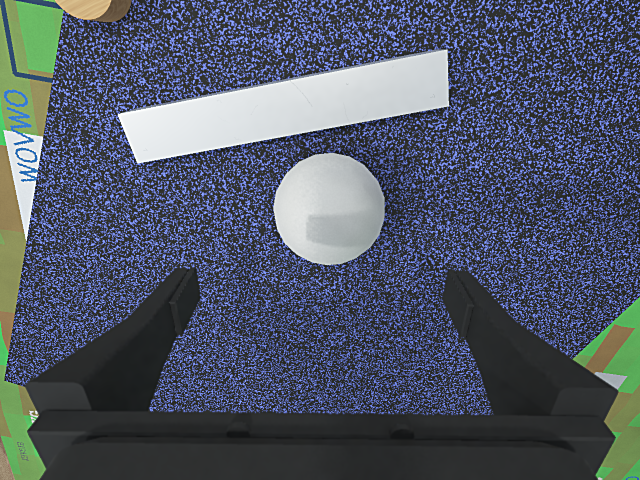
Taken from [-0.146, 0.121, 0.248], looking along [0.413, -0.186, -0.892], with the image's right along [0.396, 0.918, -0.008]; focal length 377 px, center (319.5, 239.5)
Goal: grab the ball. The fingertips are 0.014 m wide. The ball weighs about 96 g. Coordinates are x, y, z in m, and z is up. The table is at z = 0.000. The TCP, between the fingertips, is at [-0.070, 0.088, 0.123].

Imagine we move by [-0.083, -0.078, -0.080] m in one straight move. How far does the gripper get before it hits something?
All the way
